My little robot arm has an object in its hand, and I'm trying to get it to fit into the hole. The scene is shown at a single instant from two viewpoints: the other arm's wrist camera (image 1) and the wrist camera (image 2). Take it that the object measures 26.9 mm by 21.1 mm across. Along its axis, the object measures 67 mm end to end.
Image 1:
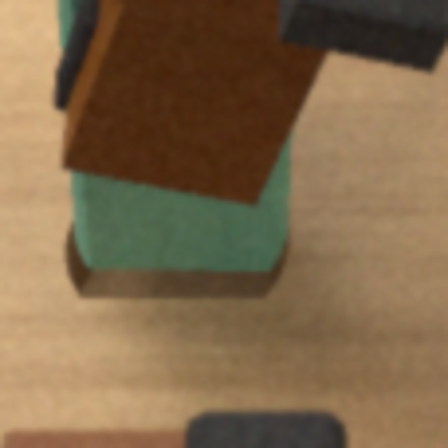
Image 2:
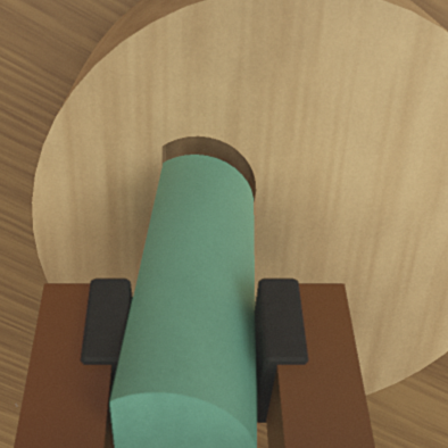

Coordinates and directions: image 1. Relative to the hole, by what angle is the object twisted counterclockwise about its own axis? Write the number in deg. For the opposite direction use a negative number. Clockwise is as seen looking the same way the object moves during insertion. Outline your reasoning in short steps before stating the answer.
Across its tip, its midline runs from (74,217) to (288,220)
Matched to the hole, that would run from (74,215) to (288,221)
So it's rolled about 1° counterclockwise
So: 1
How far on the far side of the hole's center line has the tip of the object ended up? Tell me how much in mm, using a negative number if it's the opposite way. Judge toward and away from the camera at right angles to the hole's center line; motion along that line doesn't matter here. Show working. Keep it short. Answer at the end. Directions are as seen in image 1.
Image 1: tip at (181,218), hole at (177,243)
Image 2: tip at (196,204), hole at (197,189)
Let g be the gap along the axis, d the offset away from image 1's camera, and s the offset to the right in image 1
s ≈ 0.9 mm
In image 1 it looks 3.1 mm out along the axis: 0.6 g + 0.8 d = 3.1
In image 2 it looks 0.0 mm across the axis (right is positive): 0.99 d + 0.16 s = 0.0
Solving: g = 5.4 mm, d = -0.1 mm
So: -0.1
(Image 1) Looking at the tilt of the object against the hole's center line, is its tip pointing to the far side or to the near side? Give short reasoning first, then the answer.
If it were straight, the object would be seen about 37° from end-on
It's seen about 34° from end-on
Its back end leans 37 - 34 = 3° to the near side, so its tip points to the far side
So: far side
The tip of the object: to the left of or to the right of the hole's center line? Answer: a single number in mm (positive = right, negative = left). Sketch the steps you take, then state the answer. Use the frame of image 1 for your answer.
Tip at (181,218), hole at (177,243)
Gap along the axis ≈ 5.4 mm
Pushed straight in, it lands at (184,244)
Its miss has a component of 7.2 px right
Scale that way ≈ 7.9 px/mm
Offset = 7.2 / 7.9 = 0.9 mm
So: 0.9
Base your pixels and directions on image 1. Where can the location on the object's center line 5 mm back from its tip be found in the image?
(181,196)
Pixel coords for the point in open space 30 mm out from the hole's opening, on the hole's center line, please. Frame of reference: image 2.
(194,262)
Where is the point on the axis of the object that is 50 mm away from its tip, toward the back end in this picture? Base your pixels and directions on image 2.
(176,367)
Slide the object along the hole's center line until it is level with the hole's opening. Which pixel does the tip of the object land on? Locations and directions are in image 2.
(196,193)
